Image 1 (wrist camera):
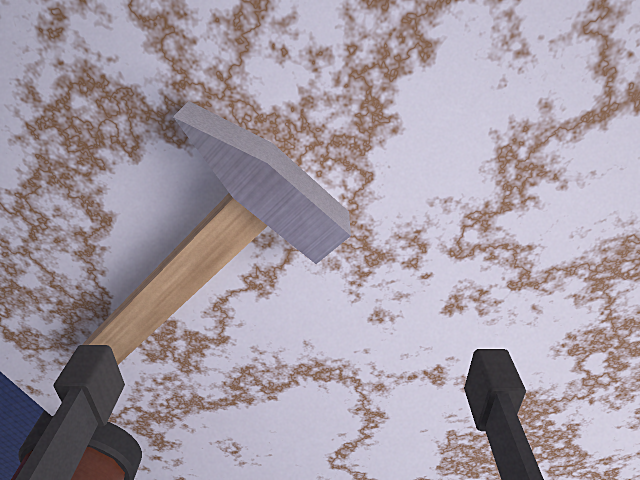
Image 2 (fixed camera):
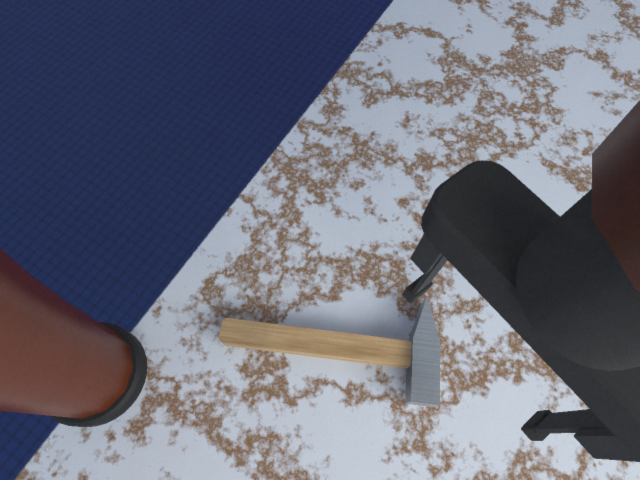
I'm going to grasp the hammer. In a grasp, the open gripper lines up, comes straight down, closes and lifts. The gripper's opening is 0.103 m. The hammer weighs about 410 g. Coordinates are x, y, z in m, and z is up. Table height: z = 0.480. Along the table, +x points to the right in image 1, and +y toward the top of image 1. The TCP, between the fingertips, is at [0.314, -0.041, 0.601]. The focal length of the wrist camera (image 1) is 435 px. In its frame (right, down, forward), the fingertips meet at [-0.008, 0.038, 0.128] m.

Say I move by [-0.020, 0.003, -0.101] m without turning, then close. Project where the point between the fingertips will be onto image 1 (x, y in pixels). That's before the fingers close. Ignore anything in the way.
[265, 198]

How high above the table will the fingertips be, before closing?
0.020 m

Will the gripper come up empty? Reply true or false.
false
